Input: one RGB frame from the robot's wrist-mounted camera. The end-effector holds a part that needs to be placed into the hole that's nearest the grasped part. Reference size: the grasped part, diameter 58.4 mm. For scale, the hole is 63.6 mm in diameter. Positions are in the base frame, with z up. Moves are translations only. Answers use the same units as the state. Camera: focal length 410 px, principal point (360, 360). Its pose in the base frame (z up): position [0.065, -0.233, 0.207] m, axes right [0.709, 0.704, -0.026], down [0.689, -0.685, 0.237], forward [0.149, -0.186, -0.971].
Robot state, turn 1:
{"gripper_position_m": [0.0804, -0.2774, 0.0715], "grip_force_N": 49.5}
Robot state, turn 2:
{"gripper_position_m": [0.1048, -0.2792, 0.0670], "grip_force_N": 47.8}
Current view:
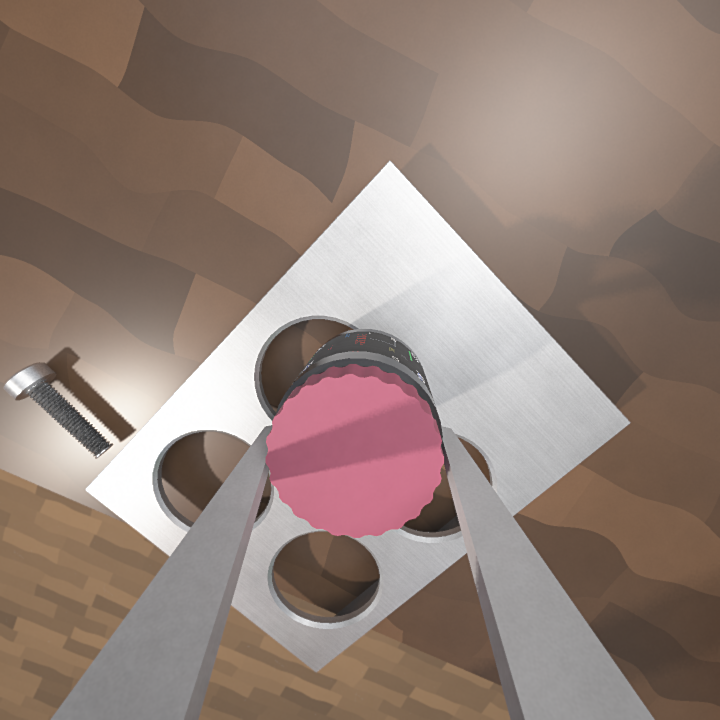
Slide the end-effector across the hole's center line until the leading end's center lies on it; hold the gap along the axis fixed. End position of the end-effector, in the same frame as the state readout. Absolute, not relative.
[0.0885, -0.2959, 0.0670]
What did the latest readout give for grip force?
47.8 N
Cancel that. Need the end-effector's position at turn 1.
[0.0804, -0.2774, 0.0715]
